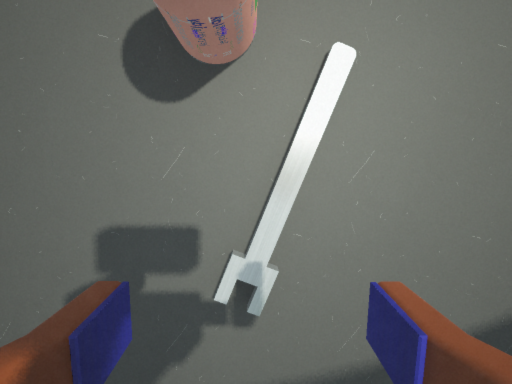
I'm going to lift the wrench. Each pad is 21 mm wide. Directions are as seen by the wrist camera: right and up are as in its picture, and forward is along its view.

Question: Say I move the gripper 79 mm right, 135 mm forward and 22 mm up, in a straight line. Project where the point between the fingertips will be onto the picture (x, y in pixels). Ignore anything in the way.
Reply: (349, 214)

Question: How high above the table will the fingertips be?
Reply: 22 mm

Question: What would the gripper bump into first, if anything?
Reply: Nothing

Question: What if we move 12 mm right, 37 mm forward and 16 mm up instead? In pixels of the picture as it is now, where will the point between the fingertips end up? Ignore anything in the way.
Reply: (278, 243)

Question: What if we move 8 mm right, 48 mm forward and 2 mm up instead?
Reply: (268, 265)

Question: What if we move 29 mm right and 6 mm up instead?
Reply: (337, 291)

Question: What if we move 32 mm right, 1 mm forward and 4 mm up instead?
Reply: (343, 295)
